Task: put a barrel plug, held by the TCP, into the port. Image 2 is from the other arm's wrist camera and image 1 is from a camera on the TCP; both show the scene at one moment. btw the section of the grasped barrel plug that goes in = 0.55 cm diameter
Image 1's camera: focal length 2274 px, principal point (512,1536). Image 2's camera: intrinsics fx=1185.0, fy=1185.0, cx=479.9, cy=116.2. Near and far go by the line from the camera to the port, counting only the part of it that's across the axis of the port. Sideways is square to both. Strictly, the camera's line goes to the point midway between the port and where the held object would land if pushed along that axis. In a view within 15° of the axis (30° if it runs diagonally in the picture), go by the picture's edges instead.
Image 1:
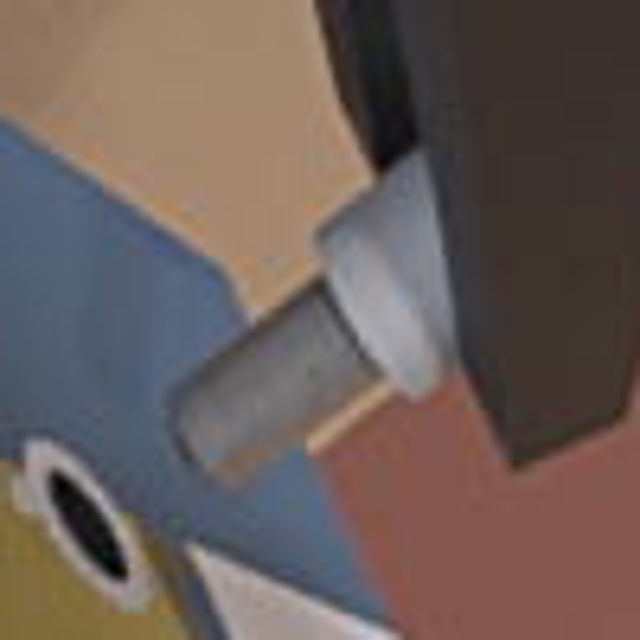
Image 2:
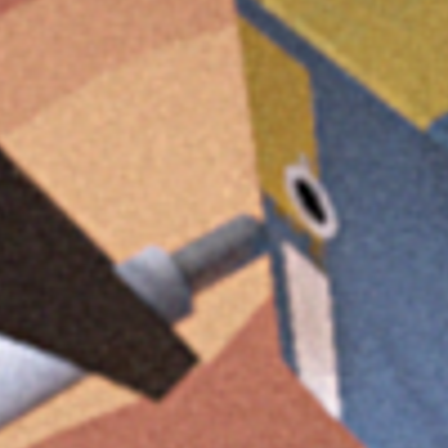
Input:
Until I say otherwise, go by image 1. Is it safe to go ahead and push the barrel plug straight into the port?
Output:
Yes. It's lined up and straight, so push it straight in.
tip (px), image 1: (191,448)
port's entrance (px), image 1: (88,526)
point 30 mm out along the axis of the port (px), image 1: (583,154)
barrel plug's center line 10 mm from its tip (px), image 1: (352,326)
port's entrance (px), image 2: (310,201)
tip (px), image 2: (259,230)
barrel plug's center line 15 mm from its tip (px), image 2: (138,300)
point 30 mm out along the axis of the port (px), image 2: (65,341)
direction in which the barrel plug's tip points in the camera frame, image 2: [0.74, -0.43, 0.52]
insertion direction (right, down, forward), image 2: [0.74, -0.43, 0.52]
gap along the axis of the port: 6.8 mm
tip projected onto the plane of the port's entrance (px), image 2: (310,201)
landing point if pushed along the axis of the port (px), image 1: (88,526)
